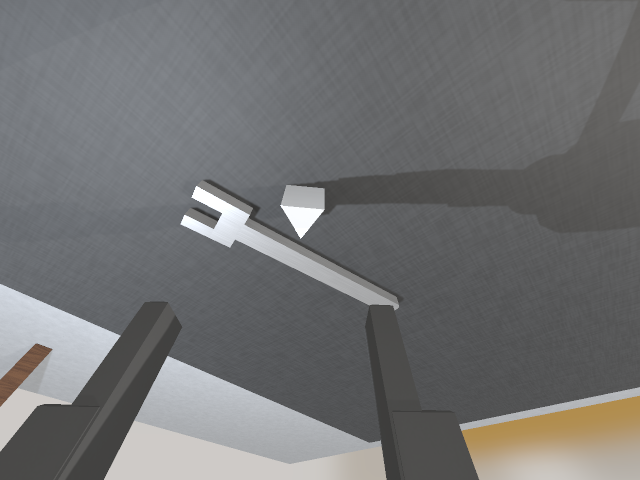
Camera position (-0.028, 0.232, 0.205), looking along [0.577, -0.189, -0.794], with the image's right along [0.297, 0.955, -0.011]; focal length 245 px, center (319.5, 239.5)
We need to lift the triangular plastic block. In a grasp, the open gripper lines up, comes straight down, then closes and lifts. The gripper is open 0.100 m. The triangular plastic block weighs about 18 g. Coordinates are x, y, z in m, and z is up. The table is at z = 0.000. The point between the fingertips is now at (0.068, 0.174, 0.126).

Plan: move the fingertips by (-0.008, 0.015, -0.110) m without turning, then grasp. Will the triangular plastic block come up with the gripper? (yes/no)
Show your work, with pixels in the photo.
Open fingertips: (247, 195) and (364, 196)
Their height above the table: 0.015 m
Way in: clear.
The fingers overlap it by 0.022 m from their tips.
Width at the pads: 0.033 m
Once gripped, the pads press on it head-on.
Weight: about 18 g
Center of mass: (303, 206), 0.007 m horizontally from the middle of where it's gripped
The pads can hold that.
Answer: yes
